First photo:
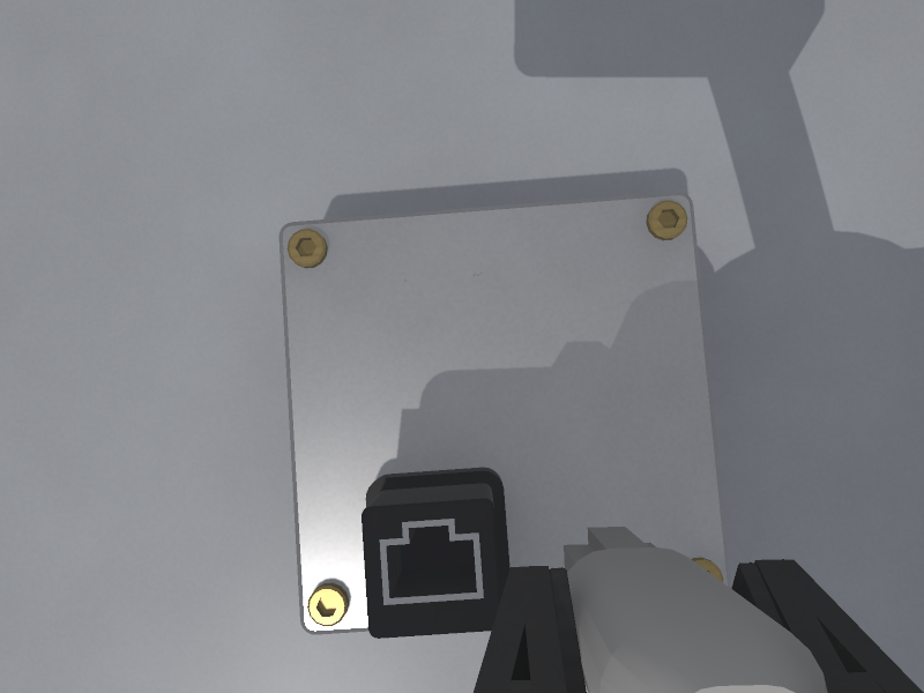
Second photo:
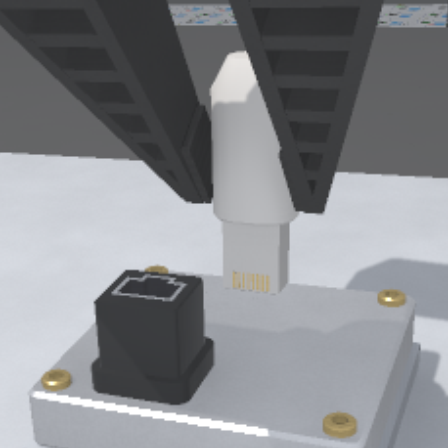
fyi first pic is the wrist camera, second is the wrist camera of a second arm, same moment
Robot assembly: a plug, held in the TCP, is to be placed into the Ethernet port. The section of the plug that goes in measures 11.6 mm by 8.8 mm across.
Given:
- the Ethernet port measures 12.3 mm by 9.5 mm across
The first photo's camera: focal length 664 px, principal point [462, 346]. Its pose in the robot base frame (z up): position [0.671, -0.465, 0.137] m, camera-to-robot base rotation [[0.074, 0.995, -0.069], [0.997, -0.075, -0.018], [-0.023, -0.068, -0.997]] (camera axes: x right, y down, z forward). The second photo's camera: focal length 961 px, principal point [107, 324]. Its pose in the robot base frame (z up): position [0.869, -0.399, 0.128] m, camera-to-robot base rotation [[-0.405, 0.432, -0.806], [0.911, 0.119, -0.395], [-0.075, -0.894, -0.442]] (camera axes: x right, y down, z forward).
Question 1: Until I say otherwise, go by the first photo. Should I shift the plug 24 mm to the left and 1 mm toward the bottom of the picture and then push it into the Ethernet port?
No. Twist the plug 2° anticlockwise, as seen from its tail end. Then make that move, and slide it straight in.
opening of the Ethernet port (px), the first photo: [431, 568]
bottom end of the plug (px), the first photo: [607, 568]
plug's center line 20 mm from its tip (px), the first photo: [645, 616]
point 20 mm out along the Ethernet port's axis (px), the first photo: [418, 617]
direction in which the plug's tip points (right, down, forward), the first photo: [0.02, 0.08, 1.00]
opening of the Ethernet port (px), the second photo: [149, 288]
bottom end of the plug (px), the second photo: [256, 285]
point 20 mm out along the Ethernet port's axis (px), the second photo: [143, 200]
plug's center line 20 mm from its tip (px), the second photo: [255, 191]
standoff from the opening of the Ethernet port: 4 mm
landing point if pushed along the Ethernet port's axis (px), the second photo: [256, 302]
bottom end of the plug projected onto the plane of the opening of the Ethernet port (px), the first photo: [602, 561]
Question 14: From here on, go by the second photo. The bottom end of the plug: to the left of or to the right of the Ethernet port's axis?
right
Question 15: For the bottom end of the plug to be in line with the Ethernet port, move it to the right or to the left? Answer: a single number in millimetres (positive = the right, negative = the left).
-22
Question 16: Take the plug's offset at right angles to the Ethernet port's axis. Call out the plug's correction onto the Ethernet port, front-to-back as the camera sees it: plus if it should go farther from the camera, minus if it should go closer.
+9 mm
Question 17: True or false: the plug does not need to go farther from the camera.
False
